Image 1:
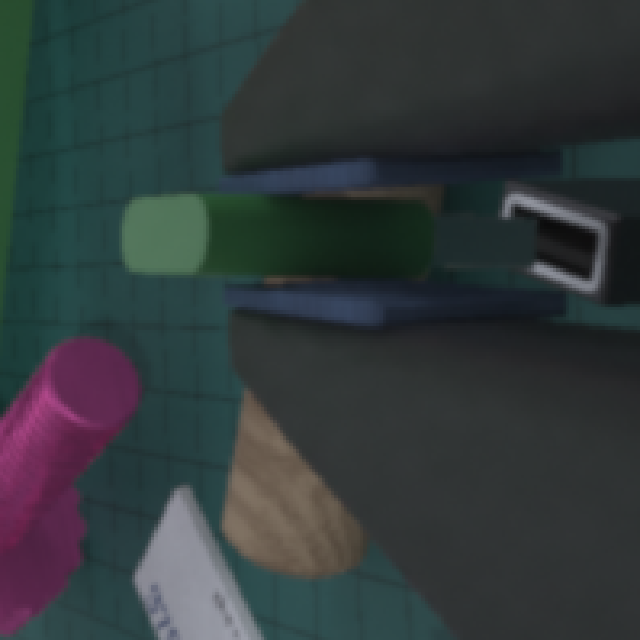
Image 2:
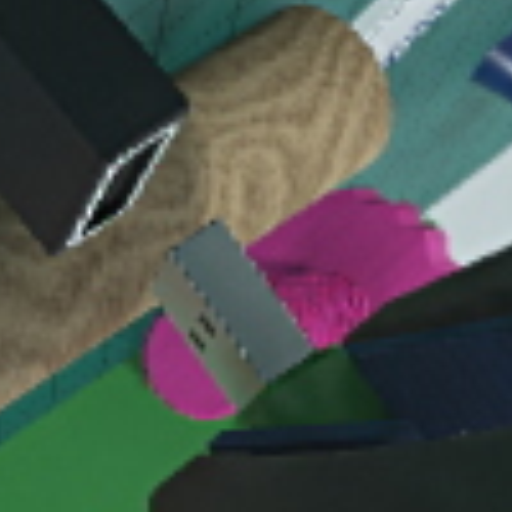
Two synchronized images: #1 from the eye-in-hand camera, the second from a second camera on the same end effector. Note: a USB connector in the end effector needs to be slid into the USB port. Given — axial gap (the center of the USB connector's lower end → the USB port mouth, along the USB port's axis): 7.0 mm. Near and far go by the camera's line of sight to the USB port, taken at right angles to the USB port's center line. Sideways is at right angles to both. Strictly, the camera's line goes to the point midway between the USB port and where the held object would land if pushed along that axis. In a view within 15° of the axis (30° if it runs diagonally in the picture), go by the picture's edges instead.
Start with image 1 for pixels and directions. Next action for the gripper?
Tilt the USB connector's rear end 3° toward the bottom of the picture and 3° nearer to the camera, pivoting on its leading end. Turn it 15° clockwise, as seen from its rear end. Shift the USB connector 1 mm further from the camera. Then push it straight in.
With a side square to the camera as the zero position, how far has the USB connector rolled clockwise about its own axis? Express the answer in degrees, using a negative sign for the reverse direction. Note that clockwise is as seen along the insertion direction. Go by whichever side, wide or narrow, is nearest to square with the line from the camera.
-1
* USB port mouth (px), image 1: [550, 241]
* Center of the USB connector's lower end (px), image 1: [496, 243]
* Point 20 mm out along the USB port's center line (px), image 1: [368, 247]
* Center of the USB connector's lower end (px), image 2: [182, 253]
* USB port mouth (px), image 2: [121, 187]
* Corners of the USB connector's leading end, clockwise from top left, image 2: [167, 250], [220, 214], [196, 256], [148, 289]
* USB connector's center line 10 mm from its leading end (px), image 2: [262, 363]
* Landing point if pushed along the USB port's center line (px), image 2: [122, 181]
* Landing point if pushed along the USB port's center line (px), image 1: [559, 241]
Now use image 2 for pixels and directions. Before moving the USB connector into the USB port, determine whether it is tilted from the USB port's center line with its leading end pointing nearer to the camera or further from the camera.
Nearer
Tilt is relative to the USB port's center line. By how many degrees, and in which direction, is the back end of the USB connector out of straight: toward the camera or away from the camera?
2°, away from the camera
